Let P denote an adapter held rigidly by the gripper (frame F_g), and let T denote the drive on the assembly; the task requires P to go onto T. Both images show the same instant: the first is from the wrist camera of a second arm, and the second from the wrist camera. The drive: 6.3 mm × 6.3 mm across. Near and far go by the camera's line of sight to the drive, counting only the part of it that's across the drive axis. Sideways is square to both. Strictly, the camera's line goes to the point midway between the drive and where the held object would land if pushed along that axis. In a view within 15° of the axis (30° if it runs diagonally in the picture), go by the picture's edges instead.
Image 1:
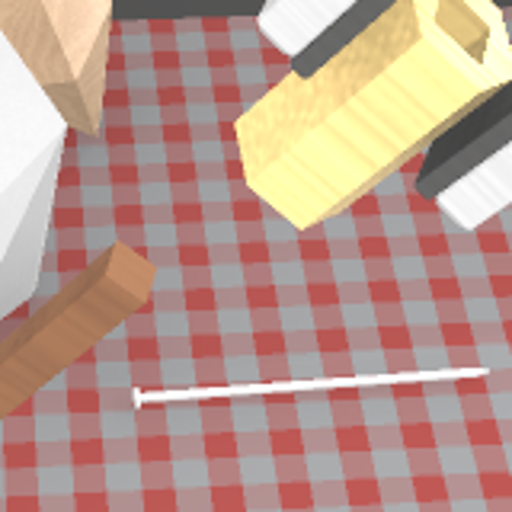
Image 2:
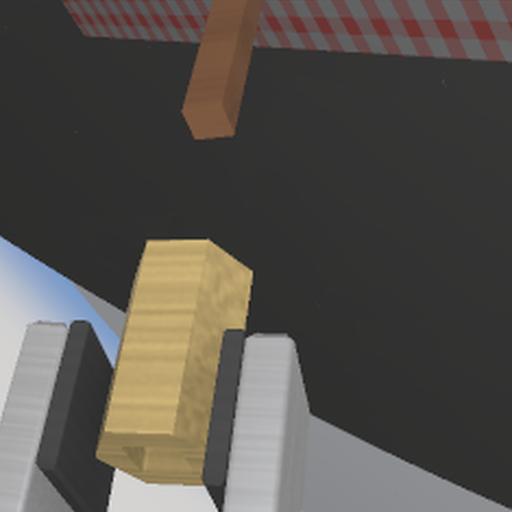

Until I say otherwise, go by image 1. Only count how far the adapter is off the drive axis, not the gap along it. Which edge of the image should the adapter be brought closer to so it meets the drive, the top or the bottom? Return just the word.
top
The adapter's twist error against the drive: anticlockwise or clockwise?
The twist error is clockwise.
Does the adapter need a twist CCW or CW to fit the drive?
It needs a 4.2° twist CCW.
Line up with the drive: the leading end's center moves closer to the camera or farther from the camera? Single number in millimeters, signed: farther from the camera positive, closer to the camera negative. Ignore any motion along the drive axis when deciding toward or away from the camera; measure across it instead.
0
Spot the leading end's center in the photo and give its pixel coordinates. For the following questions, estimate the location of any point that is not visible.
(286, 169)
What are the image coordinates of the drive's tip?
(131, 271)
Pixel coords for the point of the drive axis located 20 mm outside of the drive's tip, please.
(234, 184)
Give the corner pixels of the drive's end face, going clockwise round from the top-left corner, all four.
(116, 239), (157, 267), (146, 304), (105, 275)
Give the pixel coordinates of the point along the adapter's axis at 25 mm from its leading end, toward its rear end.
(452, 33)
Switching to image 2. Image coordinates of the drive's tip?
(208, 122)
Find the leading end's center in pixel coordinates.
(193, 271)
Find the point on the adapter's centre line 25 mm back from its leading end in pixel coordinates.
(160, 449)
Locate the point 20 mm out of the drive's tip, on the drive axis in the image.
(183, 230)
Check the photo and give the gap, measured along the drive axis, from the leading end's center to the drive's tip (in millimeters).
27 mm
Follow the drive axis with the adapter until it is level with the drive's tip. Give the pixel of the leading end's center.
(224, 124)
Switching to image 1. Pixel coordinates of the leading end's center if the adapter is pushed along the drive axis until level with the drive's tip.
(145, 285)
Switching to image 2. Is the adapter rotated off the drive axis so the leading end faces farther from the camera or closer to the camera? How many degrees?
0.0°
